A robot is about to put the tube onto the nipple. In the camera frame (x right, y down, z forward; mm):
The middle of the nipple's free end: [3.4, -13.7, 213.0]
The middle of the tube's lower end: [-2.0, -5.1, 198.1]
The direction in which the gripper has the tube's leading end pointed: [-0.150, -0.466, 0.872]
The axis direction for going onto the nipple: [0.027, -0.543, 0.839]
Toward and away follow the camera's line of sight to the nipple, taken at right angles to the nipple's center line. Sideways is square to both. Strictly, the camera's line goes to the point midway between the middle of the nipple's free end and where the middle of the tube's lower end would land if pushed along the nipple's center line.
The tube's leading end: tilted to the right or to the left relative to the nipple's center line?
Left
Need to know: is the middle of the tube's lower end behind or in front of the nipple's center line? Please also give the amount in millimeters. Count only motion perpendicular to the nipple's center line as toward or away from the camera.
1 mm in front
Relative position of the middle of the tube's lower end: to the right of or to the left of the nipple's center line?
Left
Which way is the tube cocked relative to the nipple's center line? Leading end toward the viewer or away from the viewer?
Away
